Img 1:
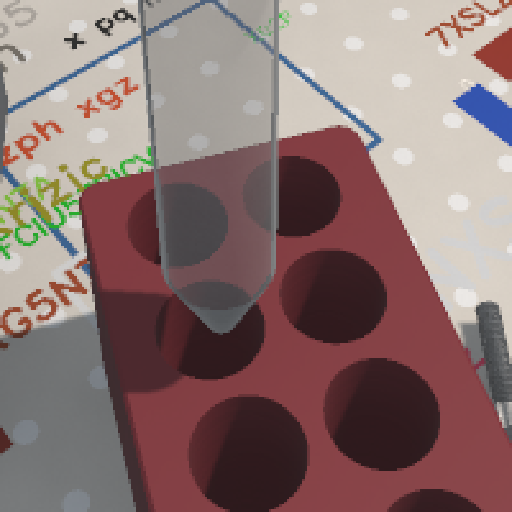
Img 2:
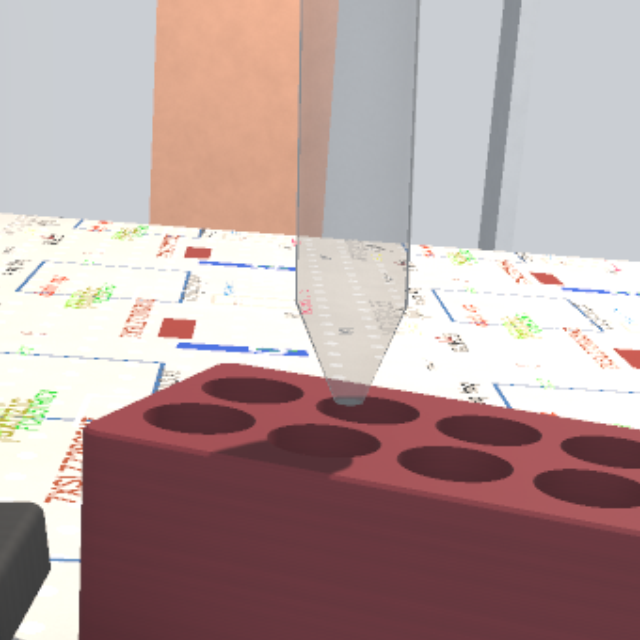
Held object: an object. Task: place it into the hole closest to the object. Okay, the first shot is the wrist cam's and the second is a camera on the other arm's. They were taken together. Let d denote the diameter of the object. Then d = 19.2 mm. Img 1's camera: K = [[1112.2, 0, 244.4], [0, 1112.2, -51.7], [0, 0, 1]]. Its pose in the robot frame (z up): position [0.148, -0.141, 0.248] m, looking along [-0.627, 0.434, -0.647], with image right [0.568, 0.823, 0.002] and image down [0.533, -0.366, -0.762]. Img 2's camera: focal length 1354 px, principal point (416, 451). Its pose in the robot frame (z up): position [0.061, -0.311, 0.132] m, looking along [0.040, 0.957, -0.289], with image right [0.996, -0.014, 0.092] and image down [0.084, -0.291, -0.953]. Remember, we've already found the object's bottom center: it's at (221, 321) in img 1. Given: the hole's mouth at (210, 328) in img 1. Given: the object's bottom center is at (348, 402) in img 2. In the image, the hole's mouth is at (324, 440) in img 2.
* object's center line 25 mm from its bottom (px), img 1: (217, 230)
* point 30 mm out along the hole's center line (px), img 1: (206, 229)
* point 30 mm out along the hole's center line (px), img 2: (337, 269)
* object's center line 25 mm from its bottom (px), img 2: (352, 257)
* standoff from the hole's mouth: 7.2 mm
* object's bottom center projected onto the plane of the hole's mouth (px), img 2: (345, 441)
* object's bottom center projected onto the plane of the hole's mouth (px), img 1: (221, 343)

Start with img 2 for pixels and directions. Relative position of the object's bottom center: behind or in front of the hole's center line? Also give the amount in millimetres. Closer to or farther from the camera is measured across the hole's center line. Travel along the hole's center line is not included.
0.0 mm

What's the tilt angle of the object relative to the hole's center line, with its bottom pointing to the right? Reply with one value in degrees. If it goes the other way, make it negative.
2.8

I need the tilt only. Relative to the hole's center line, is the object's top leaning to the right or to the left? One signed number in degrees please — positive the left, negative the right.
2.8

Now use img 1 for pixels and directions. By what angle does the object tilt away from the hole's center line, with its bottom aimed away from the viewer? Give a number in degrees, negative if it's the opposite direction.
-3.0

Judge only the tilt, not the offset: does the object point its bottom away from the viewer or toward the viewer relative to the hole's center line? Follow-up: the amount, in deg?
3.0° toward
